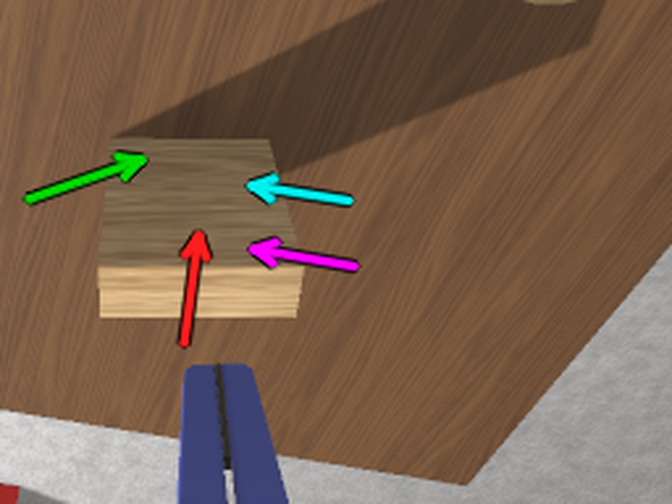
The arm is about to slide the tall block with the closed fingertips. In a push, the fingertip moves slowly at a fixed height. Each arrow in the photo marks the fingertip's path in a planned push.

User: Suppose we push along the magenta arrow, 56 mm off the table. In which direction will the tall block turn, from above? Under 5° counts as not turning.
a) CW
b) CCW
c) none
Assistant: c
